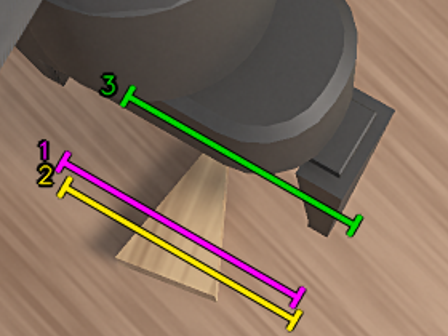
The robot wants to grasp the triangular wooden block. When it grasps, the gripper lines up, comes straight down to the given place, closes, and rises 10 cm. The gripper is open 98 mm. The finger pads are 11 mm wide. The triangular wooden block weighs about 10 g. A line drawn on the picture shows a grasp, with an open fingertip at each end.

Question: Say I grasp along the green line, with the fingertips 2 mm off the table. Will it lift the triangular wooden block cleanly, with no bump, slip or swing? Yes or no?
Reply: Yes
